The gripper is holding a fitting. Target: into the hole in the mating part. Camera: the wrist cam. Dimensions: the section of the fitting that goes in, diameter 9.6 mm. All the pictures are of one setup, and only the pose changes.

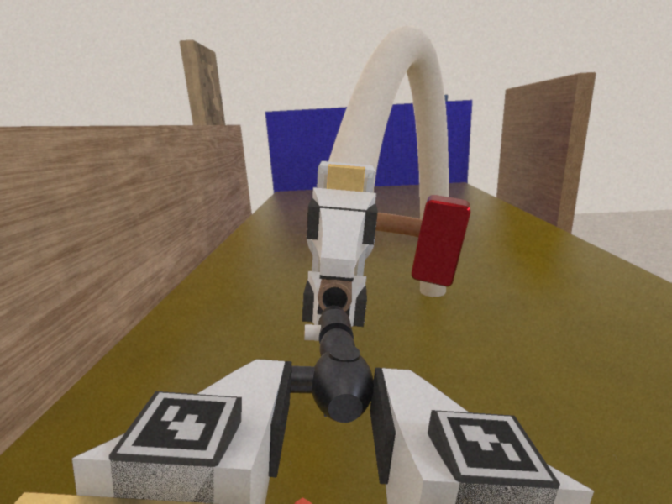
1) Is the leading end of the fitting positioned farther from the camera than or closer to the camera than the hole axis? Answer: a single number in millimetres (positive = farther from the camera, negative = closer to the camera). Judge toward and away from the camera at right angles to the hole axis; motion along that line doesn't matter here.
3.0

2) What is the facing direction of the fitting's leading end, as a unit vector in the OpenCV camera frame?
[-0.07, -0.28, 0.96]

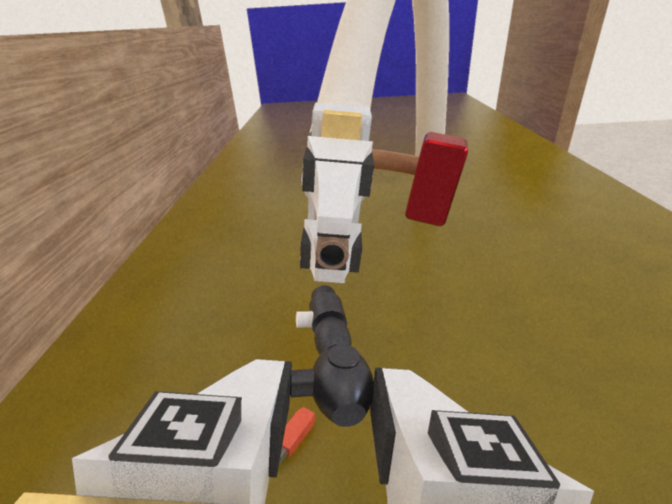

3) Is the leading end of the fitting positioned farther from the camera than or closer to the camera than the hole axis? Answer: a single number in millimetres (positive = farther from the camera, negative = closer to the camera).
4.0

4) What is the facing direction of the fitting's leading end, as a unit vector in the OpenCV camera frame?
[-0.15, -0.48, 0.86]

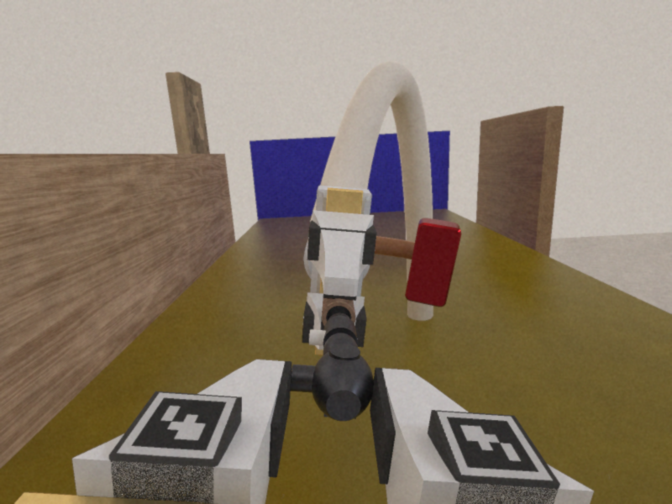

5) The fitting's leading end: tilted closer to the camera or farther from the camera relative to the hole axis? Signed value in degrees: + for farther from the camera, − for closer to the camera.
0

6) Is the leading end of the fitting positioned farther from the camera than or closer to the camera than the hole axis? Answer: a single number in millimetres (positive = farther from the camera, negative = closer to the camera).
-1.4

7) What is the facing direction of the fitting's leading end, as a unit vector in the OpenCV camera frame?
[-0.01, -0.20, 0.98]

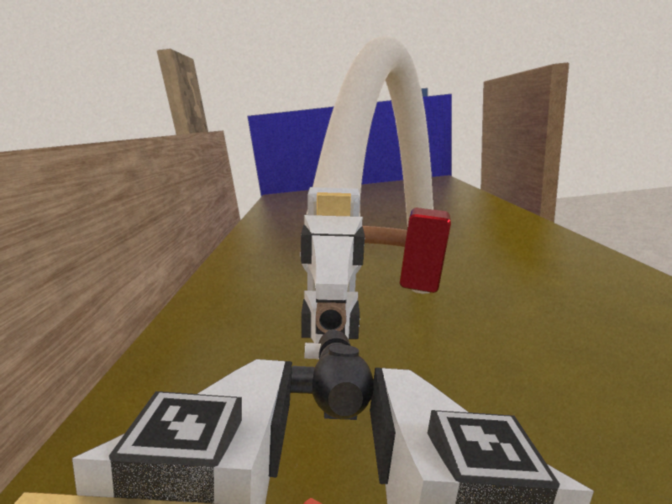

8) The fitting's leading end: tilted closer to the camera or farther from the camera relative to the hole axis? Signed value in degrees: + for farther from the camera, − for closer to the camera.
14

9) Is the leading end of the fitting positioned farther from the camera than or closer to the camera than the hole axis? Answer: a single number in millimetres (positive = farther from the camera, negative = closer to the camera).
-2.8

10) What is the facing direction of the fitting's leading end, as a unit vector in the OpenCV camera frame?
[-0.07, -0.04, 1.00]
